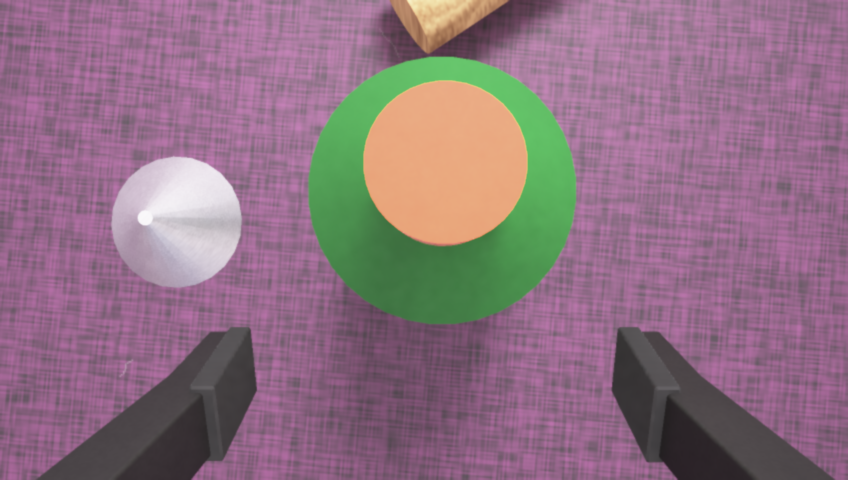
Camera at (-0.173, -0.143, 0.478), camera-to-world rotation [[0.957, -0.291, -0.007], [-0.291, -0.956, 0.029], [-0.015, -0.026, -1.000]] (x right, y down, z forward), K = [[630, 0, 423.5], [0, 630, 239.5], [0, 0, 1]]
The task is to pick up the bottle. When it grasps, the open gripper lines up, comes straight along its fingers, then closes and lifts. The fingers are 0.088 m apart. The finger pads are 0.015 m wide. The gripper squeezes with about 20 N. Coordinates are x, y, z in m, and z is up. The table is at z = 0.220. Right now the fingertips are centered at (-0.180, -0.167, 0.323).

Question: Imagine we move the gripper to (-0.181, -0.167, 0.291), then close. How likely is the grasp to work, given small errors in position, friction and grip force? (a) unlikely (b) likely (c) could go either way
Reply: a
